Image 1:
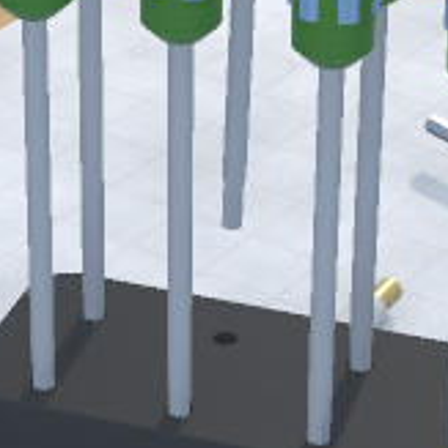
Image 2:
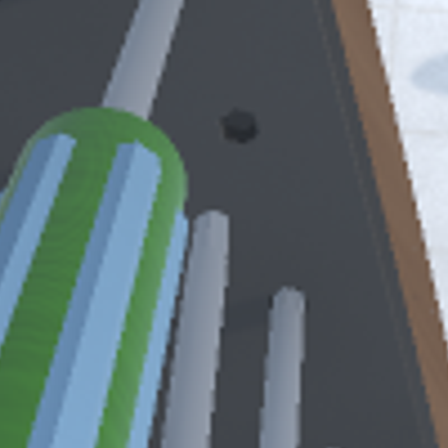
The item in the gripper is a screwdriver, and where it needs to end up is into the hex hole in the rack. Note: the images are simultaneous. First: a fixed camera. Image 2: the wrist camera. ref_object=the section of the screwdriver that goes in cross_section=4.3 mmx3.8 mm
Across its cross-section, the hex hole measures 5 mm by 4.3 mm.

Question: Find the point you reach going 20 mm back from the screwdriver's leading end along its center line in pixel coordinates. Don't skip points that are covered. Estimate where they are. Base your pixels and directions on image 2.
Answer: (202, 306)

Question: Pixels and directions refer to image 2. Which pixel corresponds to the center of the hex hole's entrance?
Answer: (238, 127)

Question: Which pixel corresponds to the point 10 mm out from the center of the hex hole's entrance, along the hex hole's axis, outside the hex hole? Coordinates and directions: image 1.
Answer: (225, 293)

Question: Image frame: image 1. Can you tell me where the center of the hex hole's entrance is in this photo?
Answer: (225, 338)

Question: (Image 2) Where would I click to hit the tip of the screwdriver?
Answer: (212, 224)

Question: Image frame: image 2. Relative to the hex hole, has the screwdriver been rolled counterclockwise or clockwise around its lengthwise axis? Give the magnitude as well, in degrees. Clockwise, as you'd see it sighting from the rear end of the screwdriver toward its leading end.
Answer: Can't tell exactly from this view: probably between 30 degrees clockwise and 5 degrees counterclockwise. A closer look or another angle would help.

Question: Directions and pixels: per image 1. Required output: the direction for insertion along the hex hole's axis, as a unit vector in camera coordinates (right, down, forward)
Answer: [-0.01, 0.84, 0.54]

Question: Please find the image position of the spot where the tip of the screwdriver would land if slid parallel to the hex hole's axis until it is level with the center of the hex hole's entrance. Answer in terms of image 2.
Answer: (227, 142)

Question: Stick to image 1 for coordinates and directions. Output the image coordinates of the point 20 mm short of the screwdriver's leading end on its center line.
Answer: (236, 130)

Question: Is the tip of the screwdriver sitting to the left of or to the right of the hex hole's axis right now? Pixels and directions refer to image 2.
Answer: left

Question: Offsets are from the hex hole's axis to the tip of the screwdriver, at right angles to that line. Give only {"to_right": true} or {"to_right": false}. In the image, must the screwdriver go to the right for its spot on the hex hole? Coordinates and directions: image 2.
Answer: {"to_right": true}

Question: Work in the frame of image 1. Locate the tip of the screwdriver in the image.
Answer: (231, 225)

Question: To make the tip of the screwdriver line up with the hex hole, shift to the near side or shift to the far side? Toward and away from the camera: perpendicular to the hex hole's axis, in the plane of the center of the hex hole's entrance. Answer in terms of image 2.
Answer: near side

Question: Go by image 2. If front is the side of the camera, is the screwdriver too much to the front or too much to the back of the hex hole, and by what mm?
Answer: Too much to the back, 2.3 mm.

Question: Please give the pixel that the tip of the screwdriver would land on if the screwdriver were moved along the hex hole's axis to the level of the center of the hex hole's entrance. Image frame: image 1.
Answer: (229, 344)

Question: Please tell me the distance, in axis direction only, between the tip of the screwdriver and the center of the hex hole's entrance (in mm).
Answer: 26.4

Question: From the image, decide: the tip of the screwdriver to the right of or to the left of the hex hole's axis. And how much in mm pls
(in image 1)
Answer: 0.9 mm right
